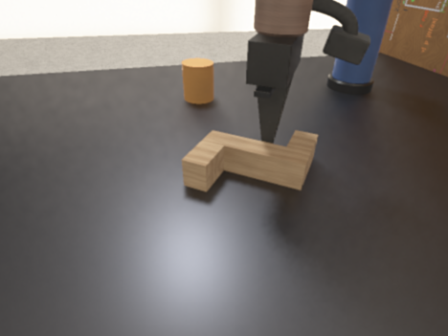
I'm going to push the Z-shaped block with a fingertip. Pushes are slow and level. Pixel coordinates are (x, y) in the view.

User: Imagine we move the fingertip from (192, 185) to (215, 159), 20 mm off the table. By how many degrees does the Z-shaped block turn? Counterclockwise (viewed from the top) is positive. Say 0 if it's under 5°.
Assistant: -16
